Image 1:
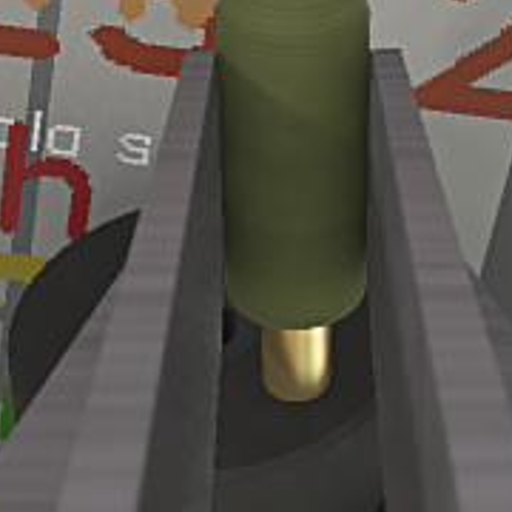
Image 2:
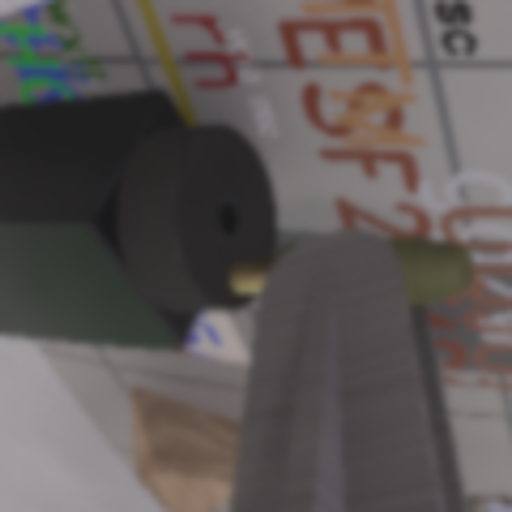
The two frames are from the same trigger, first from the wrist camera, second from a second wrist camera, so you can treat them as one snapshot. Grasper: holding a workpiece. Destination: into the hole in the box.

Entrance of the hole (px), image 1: (203, 326)
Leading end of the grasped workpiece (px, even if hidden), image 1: (296, 383)
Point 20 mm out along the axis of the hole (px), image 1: (195, 136)
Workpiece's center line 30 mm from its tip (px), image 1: (293, 81)
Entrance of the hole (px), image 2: (228, 218)
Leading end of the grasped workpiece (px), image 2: (235, 276)
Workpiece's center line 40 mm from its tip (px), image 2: (448, 269)
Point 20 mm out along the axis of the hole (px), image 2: (328, 213)
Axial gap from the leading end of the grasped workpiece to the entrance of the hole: 0.1 mm
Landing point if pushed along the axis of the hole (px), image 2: (234, 276)
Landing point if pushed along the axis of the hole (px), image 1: (296, 385)
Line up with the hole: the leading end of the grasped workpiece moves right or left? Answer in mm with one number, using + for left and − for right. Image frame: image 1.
7.6
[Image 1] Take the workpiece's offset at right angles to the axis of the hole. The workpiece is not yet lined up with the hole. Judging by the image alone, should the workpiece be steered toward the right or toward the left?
Toward the left
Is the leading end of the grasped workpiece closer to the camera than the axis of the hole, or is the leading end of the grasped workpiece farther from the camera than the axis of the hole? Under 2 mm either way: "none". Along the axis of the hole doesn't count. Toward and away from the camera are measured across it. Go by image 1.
Closer
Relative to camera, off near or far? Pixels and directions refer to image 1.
Near
